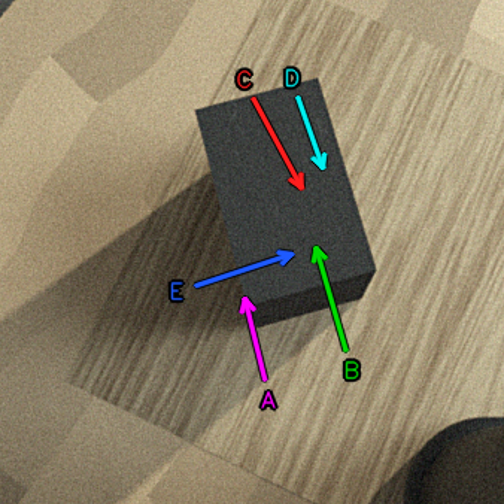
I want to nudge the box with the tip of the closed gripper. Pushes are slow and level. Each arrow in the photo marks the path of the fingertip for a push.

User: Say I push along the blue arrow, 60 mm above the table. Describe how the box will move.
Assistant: It slides, and turns counterclockwise by about 30° (seen from above).
